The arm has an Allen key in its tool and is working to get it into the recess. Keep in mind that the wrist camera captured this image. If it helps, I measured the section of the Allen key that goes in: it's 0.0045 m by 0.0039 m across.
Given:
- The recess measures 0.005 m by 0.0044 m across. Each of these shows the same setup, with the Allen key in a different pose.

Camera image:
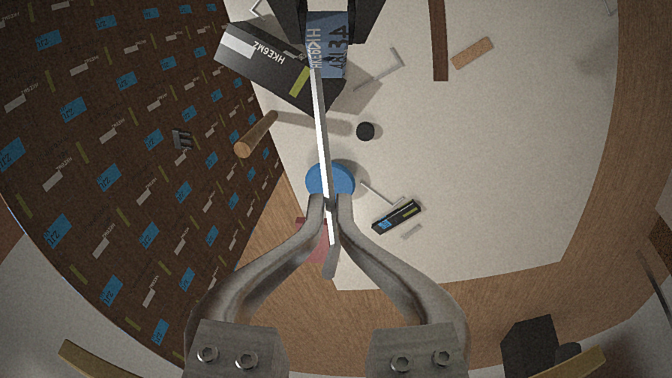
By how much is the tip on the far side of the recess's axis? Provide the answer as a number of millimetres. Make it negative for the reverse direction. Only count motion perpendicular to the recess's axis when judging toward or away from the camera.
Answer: 0.4

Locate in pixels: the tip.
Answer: (315, 69)

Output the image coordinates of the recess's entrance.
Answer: (329, 59)

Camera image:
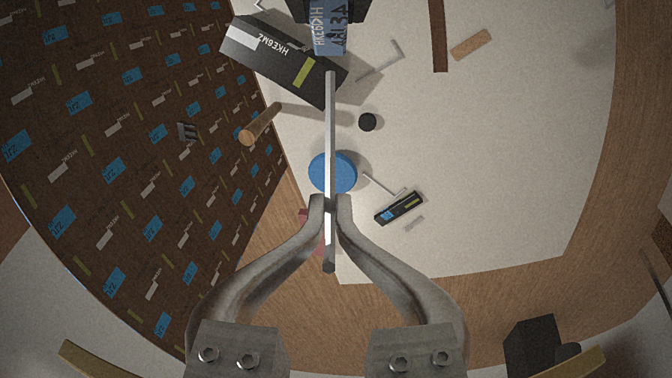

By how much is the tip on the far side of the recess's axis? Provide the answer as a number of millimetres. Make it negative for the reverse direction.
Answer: 0.0

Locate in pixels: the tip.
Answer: (330, 72)

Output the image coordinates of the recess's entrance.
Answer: (330, 36)

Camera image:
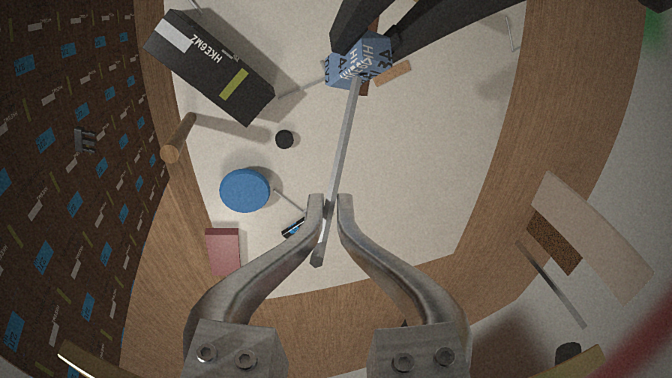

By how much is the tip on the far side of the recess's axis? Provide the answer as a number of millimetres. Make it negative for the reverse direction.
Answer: -3.3

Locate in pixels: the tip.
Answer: (357, 78)

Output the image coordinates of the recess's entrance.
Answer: (363, 74)

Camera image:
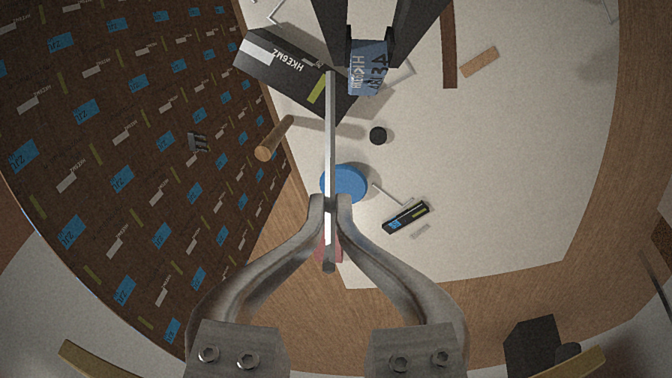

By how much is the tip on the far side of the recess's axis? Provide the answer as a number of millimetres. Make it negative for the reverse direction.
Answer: -12.2

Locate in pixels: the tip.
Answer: (330, 72)

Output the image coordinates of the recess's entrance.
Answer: (368, 82)

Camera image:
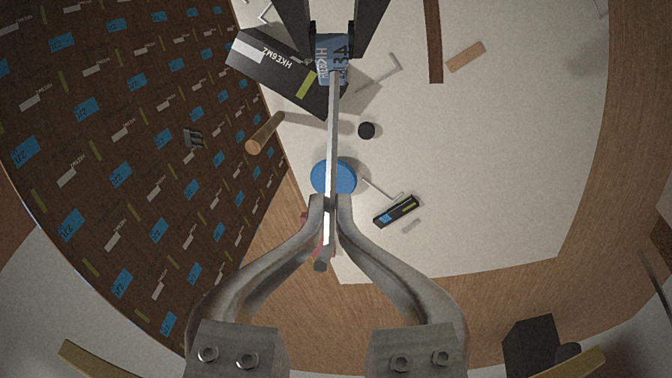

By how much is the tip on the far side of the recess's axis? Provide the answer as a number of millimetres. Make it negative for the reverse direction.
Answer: -20.7

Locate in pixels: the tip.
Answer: (335, 72)

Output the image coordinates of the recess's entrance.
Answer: (333, 72)

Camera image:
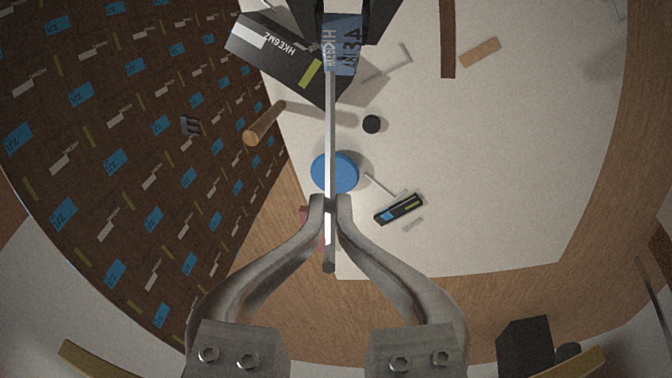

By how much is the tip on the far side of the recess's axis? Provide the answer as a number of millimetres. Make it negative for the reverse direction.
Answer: 0.0

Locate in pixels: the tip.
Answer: (330, 72)

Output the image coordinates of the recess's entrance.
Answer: (342, 59)

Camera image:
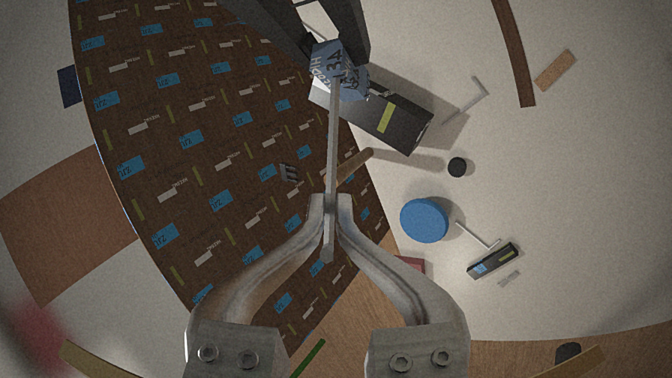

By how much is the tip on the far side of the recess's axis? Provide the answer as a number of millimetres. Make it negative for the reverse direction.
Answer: -2.8

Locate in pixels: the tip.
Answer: (335, 79)

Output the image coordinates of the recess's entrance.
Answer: (338, 82)

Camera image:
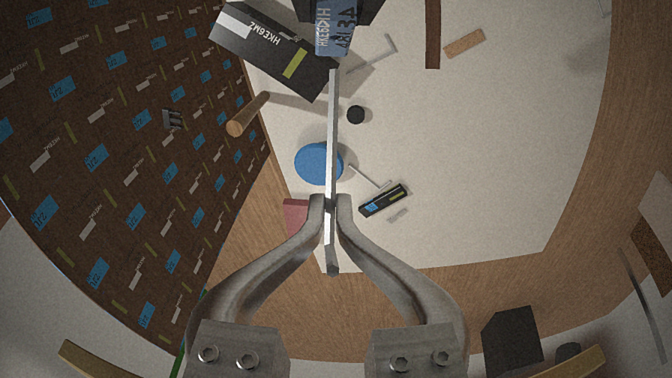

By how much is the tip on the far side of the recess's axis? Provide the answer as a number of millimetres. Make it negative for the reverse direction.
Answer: 0.0

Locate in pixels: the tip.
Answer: (334, 70)

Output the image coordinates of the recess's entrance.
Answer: (335, 38)
